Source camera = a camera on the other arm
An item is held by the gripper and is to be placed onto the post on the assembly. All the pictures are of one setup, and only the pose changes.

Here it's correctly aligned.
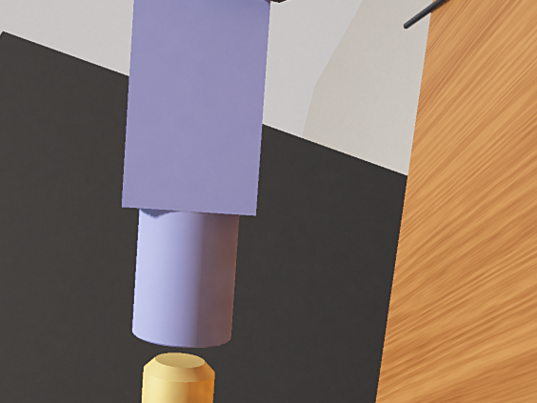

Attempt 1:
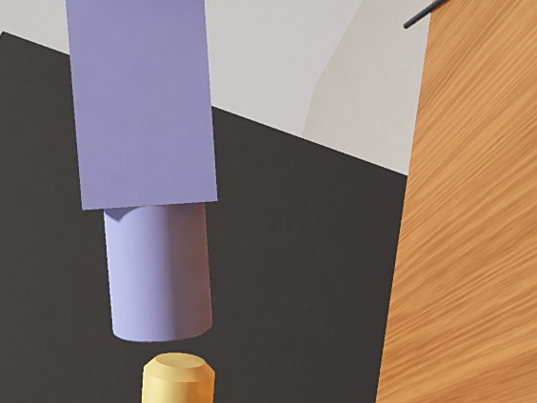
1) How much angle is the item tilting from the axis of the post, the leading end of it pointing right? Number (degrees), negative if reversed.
8

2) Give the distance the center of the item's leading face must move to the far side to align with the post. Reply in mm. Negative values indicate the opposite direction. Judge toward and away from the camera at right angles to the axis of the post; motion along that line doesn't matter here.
1

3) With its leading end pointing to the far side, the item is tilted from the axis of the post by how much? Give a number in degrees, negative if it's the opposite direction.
1
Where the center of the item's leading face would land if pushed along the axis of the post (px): [161, 359]
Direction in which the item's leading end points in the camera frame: [0.07, 0.99, 0.07]

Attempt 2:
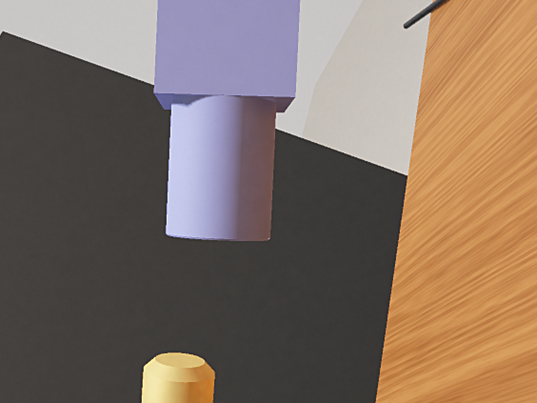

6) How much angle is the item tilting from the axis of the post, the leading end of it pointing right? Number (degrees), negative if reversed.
1

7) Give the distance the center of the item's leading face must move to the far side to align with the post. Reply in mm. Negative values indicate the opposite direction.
5

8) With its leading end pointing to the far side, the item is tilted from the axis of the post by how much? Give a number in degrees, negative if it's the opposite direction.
-2
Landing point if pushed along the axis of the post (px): [208, 369]
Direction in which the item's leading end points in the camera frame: [-0.04, 1.00, 0.02]

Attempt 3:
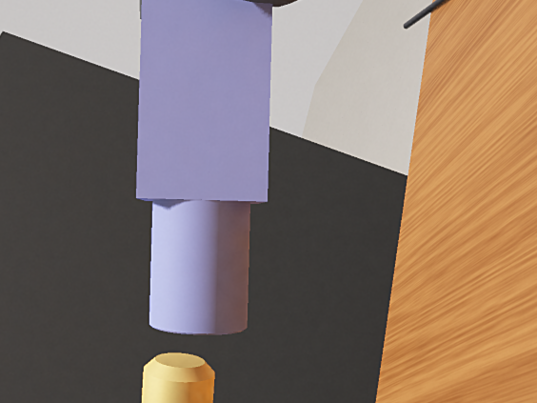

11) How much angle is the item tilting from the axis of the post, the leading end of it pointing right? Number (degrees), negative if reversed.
2

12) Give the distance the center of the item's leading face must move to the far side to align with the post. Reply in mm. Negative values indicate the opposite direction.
-1

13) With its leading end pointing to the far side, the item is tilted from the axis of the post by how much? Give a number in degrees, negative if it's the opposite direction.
-3
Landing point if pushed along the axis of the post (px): [195, 359]
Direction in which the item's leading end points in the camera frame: [-0.03, 1.00, -0.01]

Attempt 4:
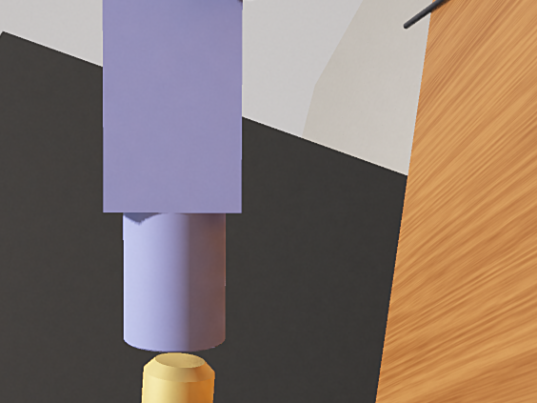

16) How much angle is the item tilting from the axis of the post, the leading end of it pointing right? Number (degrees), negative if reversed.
4

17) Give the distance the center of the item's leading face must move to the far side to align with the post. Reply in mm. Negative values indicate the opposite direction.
3

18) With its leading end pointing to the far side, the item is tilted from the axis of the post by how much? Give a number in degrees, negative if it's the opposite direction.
0
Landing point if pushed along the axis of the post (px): [172, 363]
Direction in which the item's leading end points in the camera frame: [0.00, 1.00, 0.05]

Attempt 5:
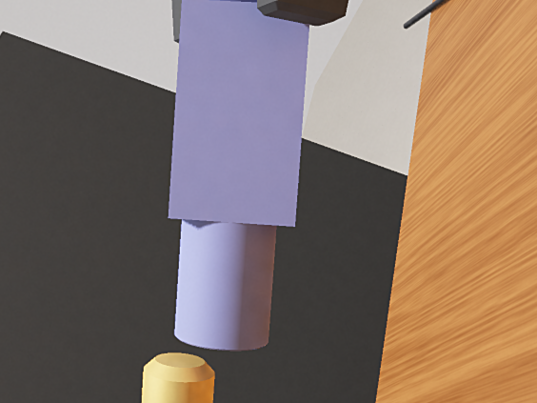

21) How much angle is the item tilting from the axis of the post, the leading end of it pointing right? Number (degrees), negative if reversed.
0

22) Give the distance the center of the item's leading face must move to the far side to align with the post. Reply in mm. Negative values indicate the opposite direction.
-7

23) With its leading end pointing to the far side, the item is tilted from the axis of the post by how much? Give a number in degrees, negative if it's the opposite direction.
0
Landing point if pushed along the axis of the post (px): [220, 352]
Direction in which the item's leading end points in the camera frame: [-0.06, 1.00, 0.05]

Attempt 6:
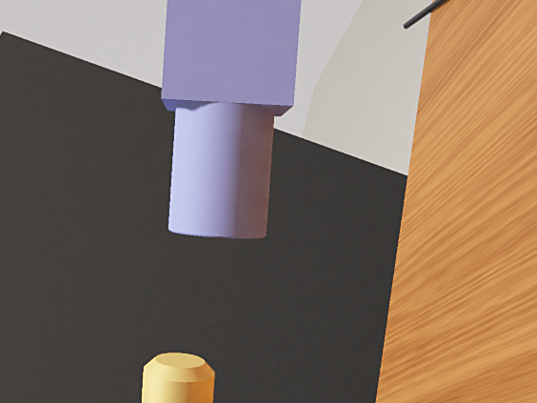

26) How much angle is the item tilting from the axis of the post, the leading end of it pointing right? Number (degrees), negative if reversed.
0

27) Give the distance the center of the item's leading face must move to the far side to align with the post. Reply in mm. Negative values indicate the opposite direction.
-3

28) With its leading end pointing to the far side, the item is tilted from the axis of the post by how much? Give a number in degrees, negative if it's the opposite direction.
0
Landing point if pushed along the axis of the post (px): [208, 357]
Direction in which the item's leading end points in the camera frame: [-0.06, 1.00, 0.05]

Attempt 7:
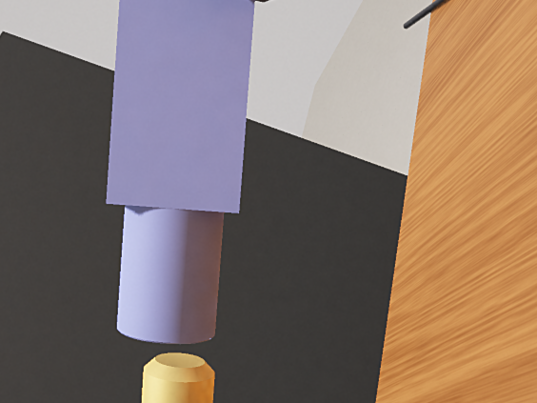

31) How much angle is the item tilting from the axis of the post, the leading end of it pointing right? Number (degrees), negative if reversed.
0

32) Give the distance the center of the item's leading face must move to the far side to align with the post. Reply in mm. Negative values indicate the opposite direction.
-1

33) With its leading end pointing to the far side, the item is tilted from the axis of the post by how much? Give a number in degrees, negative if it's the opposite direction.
0
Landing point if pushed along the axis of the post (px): [164, 357]
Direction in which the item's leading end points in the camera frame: [-0.07, 1.00, 0.05]
